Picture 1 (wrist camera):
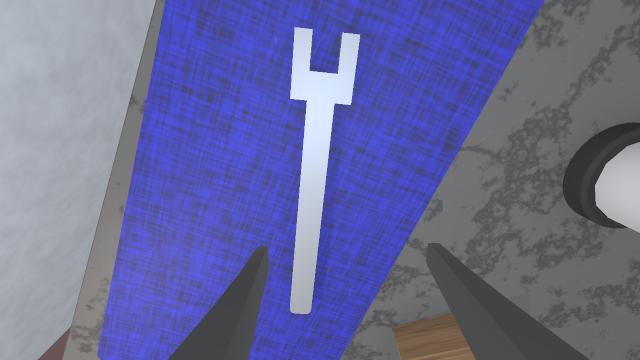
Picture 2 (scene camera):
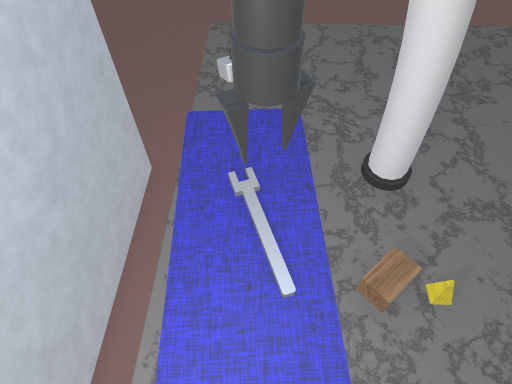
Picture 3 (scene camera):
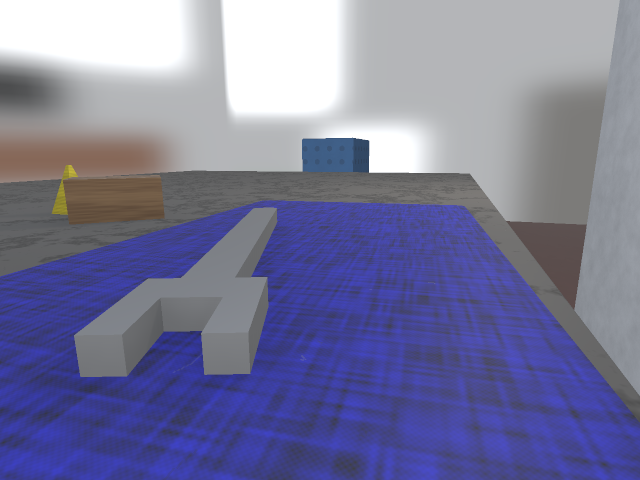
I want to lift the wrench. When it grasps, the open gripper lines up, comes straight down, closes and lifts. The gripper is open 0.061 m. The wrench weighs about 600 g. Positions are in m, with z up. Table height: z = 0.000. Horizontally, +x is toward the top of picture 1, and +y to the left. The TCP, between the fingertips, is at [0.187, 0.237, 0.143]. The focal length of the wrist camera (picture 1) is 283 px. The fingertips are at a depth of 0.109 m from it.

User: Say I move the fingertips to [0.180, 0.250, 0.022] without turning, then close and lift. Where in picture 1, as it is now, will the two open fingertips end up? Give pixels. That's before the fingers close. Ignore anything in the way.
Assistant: [277, 175] and [353, 173]

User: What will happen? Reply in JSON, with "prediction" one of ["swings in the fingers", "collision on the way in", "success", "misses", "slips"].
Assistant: {"prediction": "misses"}
